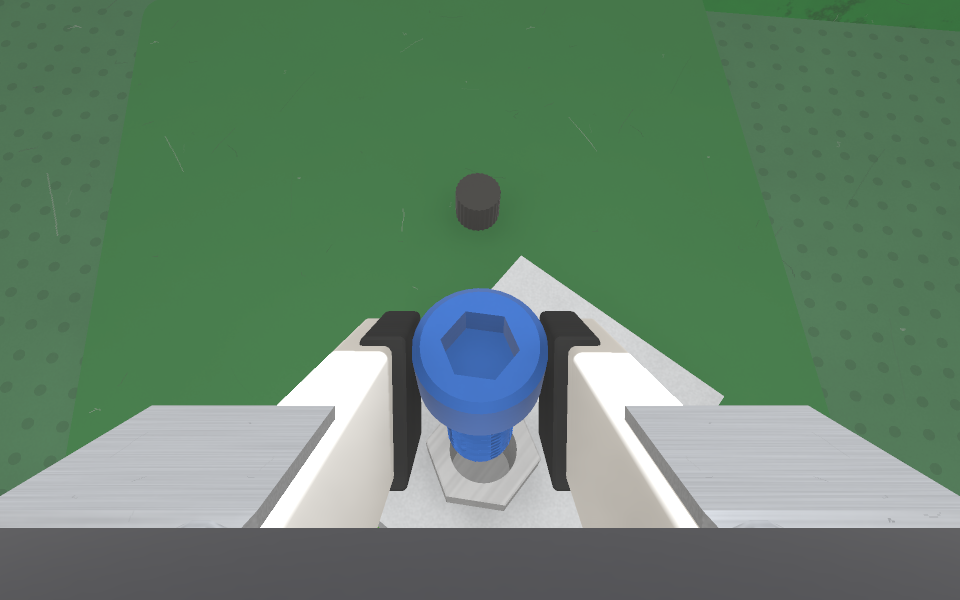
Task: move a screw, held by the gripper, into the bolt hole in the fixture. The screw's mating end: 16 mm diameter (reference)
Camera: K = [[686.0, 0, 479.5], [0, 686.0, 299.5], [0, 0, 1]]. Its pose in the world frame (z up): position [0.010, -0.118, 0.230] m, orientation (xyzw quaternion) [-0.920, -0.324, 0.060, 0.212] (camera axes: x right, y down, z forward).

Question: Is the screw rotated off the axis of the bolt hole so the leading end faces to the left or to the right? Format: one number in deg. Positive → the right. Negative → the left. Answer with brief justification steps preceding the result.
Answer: Leading end at (480, 431)
50 mm back along its center line: (480, 352)
If it were straight, that would be at (487, 361)
The difference has a component of 7.3 px to the left
At about 5.47 px/mm, that's 7.3 / 5.47 = 1.3 mm
Its upper end leans asin(1.3 / 50) = 1° that way, so its leading end points to the right
So: +1

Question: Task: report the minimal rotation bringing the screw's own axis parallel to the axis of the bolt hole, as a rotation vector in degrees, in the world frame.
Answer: [1, 2, 0]

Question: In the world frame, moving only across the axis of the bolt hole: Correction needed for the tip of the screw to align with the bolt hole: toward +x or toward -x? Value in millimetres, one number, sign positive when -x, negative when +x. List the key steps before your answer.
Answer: Move to the right ≈ 0.9 mm, along [0.78, 0.62, 0.00]
Move toward the bottom of the picture ≈ 3.7 mm, along [0.62, -0.78, 0.00]
x: 0.9 × 0.78 + 3.7 × 0.62 = 3.0 mm
So: -3.0

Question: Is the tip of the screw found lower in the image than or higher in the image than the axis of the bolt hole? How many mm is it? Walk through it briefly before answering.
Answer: Leading end at (480, 431), bolt hole at (483, 449)
Gap along the axis ≈ 2.8 mm
Pushed straight in, it lands at (479, 434)
Its miss has a component of 14.8 px toward the top of the picture
Scale that way ≈ 3.96 px/mm
Offset = 14.8 / 3.96 = 3.7 mm
So: 3.7 mm higher

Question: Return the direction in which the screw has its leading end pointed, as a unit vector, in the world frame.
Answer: [0.04, -0.01, -1.00]

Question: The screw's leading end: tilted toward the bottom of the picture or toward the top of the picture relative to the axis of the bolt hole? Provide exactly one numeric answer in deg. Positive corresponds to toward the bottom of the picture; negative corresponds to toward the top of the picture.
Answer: +2
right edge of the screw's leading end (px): (509, 431)
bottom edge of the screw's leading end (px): (480, 460)
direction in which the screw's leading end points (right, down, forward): [0.00, 0.46, 0.89]
